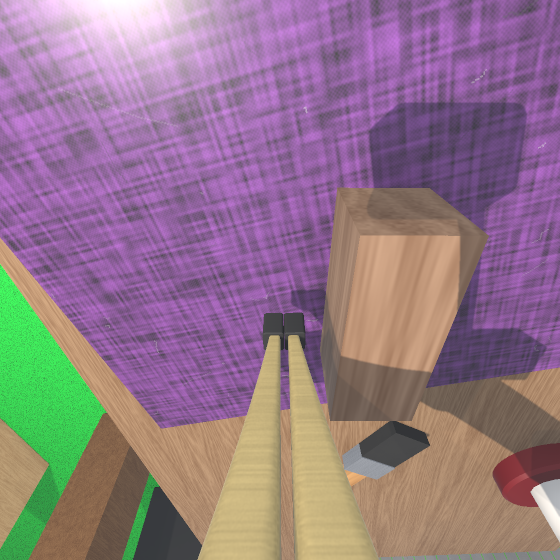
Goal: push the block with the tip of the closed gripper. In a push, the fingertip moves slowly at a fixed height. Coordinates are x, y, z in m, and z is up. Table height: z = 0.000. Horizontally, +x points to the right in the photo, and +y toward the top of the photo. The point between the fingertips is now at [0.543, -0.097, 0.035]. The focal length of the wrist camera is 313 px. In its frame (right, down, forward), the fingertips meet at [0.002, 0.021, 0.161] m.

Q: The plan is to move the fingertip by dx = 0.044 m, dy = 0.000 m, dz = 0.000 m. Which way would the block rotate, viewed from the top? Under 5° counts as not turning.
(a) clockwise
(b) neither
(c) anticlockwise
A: b

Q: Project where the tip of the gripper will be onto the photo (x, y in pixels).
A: [369, 320]

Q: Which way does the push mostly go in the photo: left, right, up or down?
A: right
